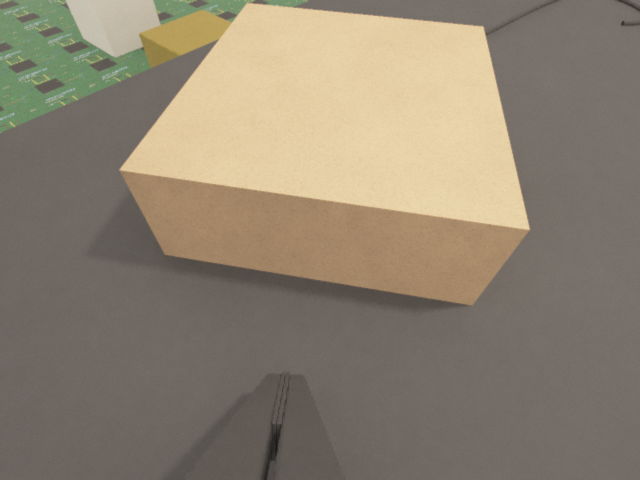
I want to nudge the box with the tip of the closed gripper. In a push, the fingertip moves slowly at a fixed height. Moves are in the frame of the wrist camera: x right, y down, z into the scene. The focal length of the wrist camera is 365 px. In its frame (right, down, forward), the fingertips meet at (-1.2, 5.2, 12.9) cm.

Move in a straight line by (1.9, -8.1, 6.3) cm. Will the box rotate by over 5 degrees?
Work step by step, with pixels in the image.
The push goes from (285, 387) to (333, 185).
In the image, it goes mostly up.
The center of mass is at (340, 128). Projected to the push's height, it's at (338, 150).
The push's line passes through the center of mass.
Pushing up, through the center of mass, slides it with almost no turn.
Answer: No.
